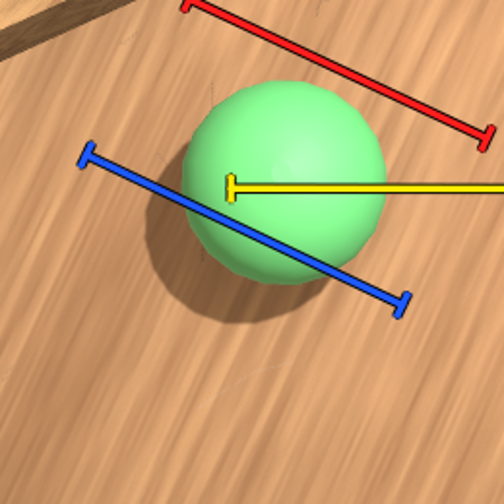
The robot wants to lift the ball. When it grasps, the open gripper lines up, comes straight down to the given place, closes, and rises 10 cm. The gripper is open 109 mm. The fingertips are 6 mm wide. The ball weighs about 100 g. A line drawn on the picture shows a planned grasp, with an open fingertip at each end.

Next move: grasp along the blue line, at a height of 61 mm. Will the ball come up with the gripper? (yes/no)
no
